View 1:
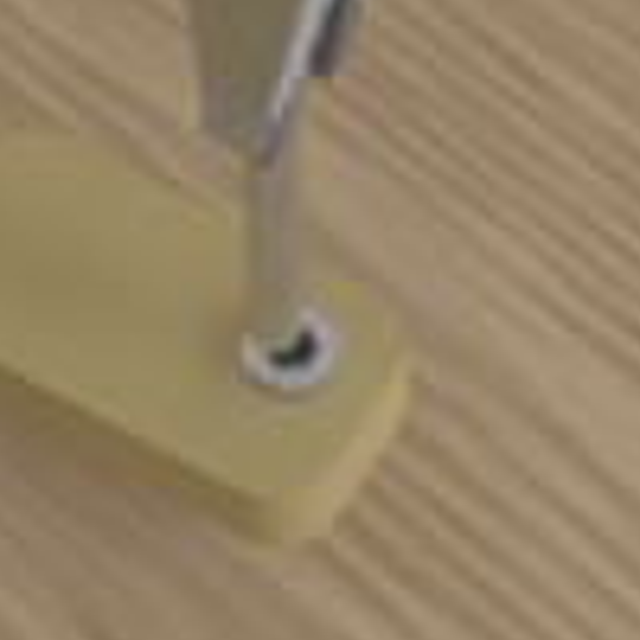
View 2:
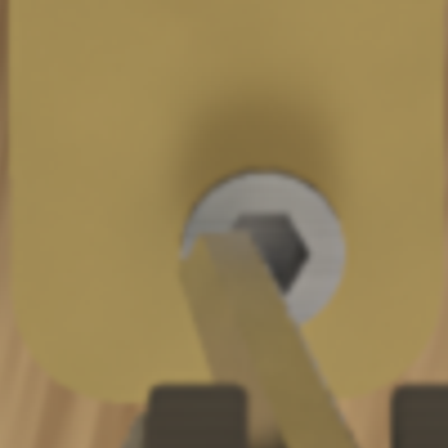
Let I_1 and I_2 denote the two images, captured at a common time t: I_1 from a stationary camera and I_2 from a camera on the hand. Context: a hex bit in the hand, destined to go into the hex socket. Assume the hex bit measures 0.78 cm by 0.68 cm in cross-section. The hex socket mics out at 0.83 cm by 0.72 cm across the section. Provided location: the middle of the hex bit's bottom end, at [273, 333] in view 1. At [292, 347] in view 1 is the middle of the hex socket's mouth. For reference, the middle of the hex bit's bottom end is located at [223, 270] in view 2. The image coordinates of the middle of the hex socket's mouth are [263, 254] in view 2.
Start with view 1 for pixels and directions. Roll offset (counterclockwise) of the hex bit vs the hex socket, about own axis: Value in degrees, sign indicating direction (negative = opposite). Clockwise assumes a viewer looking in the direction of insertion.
0

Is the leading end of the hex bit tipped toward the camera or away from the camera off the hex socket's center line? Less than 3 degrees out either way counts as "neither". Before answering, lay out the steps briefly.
Leading end at [273, 333]
30 mm back along its center line: [274, 209]
If it were straight, that would be at [261, 217]
The difference has a component of 7.1 px away from the camera
At about 6.3 px/mm, that's 7.1 / 6.3 = 1.1 mm
Its tail end leans asin(1.1 / 30) = 2° that way, so its leading end points toward the camera
Answer: neither

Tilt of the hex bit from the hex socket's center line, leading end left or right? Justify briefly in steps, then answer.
Leading end at [273, 333]
30 mm back along its center line: [274, 209]
If it were straight, that would be at [261, 217]
The difference has a component of 13.2 px right
At about 7.52 px/mm, that's 13.2 / 7.52 = 1.8 mm
Its tail end leans asin(1.8 / 30) = 3° that way, so its leading end points left
Answer: Left

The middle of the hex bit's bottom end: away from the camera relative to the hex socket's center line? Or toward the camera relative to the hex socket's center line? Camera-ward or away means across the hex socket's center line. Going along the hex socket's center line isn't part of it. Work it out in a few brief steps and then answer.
Leading end at [273, 333], hex socket at [292, 347]
Gap along the axis ≈ 9.1 mm
Pushed straight in, it lands at [276, 365]
Its miss has a component of 16.2 px toward the camera
Scale that way ≈ 5.96 px/mm
Offset = 16.2 / 5.96 = 2.7 mm
Answer: Toward
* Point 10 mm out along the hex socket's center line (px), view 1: [289, 312]
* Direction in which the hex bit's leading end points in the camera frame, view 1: [-0.03, 0.53, 0.84]
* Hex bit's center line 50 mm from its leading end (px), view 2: [295, 442]
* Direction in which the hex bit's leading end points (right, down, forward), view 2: [-0.11, -0.14, 0.98]
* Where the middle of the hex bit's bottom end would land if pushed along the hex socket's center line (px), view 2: [221, 250]

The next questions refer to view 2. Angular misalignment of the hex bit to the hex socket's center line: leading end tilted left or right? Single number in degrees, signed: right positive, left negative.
-4

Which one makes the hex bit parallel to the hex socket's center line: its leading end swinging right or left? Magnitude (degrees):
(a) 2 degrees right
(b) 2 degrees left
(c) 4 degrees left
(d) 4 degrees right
d
